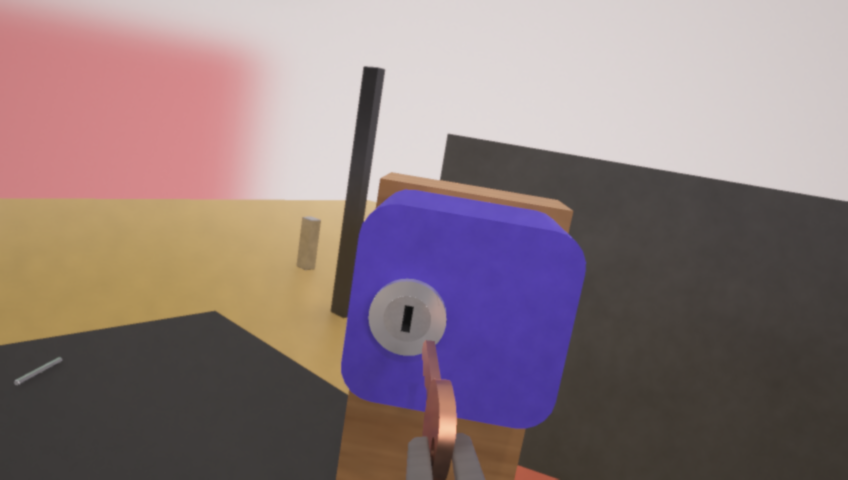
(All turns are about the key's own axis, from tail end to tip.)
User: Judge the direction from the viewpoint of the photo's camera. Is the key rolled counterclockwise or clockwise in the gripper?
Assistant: Clockwise

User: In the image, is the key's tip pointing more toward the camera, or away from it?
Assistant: Away

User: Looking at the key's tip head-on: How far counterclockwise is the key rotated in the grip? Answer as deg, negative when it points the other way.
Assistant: 13

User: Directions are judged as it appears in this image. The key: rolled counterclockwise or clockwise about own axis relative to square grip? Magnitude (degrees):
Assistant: 13° clockwise

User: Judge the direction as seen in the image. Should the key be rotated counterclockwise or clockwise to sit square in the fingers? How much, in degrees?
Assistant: 13° counterclockwise
